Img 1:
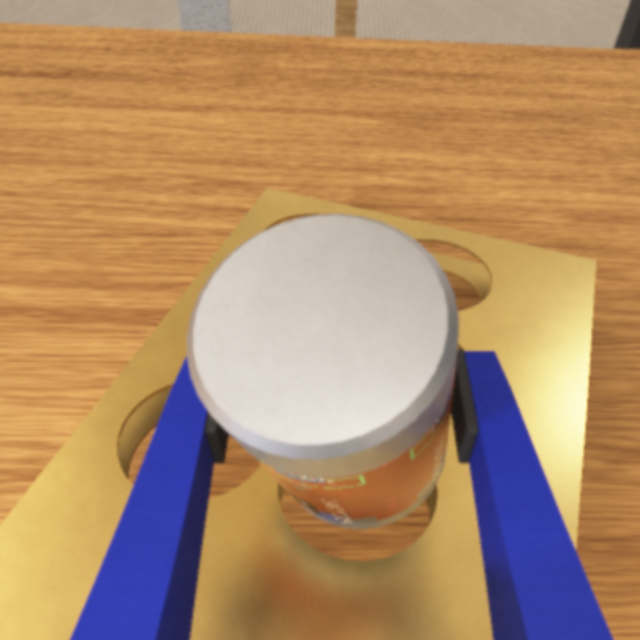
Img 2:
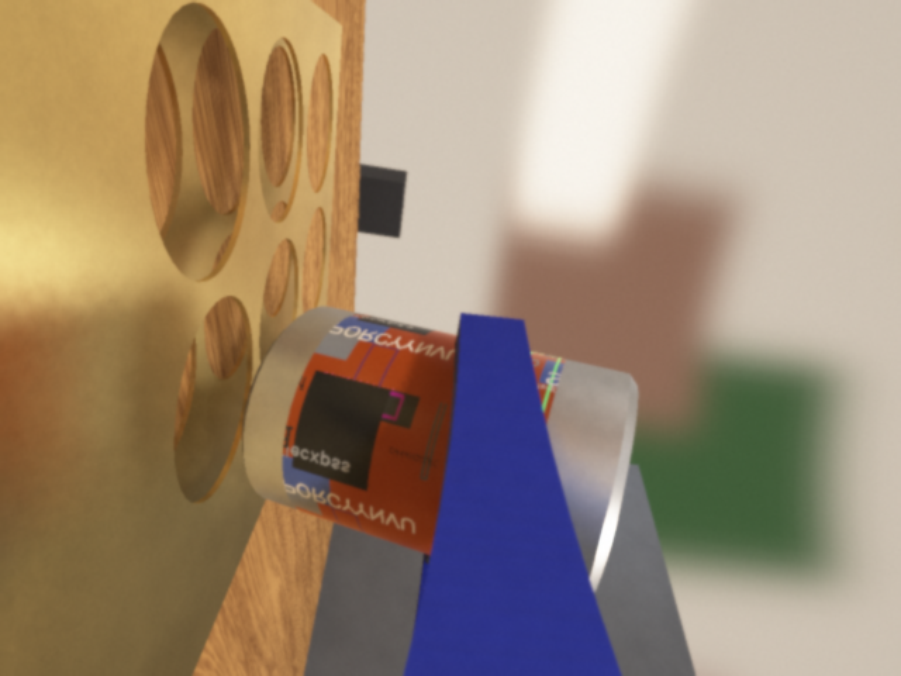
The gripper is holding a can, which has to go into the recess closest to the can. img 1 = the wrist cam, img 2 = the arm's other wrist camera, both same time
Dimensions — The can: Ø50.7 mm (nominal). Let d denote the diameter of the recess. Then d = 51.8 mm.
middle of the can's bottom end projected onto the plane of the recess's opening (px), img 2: (223, 391)
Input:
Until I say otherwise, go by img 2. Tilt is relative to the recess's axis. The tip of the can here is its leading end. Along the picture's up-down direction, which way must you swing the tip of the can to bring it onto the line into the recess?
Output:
Downward
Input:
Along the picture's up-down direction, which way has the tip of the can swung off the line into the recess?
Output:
Upward
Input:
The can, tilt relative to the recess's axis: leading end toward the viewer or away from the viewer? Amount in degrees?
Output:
away, 19°
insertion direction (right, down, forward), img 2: [-0.99, -0.13, -0.10]
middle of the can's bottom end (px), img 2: (302, 401)
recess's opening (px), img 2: (220, 397)
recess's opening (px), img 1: (357, 484)
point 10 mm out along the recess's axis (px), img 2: (261, 402)
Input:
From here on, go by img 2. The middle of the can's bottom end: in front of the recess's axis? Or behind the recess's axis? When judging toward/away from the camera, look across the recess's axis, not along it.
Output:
behind
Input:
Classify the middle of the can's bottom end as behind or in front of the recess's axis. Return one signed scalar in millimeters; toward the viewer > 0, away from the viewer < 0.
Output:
-1.0
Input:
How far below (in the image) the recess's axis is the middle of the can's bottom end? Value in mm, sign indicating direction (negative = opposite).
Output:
-1.5
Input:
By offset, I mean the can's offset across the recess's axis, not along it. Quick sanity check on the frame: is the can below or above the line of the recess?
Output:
Above
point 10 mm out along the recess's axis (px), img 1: (359, 467)
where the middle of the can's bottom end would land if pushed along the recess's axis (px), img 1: (357, 479)
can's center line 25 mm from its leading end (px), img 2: (390, 425)
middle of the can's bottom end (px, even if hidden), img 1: (361, 444)
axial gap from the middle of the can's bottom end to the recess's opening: 20.0 mm
